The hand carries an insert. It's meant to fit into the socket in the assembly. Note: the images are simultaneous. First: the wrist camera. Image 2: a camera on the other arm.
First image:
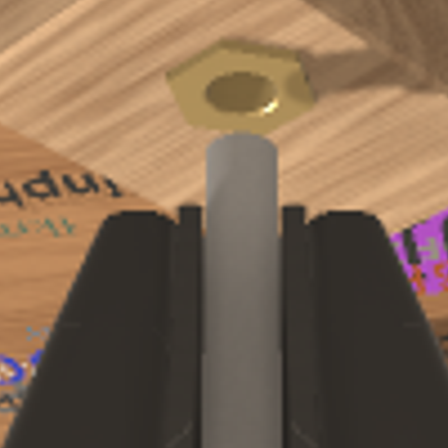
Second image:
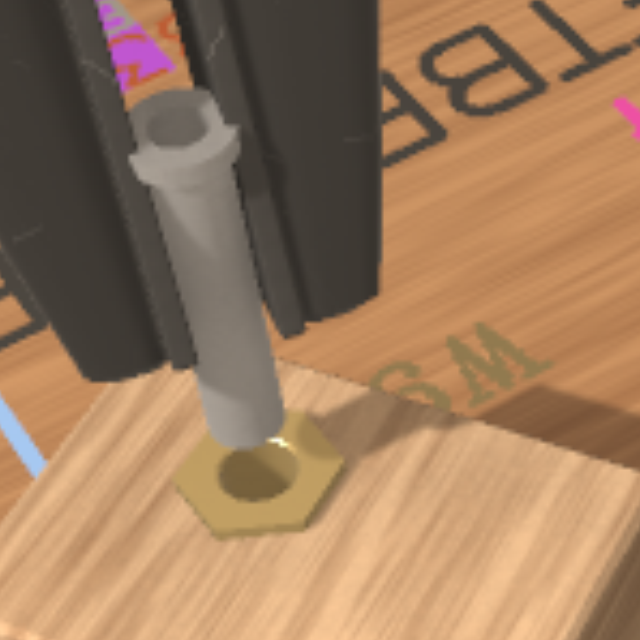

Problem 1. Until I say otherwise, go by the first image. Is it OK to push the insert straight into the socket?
Yes. It's lined up and straight, so push it straight in.
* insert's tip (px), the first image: (241, 152)
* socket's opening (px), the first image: (242, 94)
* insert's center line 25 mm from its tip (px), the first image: (241, 404)
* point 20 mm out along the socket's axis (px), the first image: (241, 278)
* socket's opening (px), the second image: (258, 469)
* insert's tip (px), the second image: (246, 419)
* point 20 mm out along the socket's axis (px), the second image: (220, 311)
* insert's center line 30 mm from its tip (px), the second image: (186, 162)
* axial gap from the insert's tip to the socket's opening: 6.7 mm
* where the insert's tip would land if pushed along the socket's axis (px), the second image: (258, 469)
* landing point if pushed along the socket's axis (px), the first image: (242, 95)
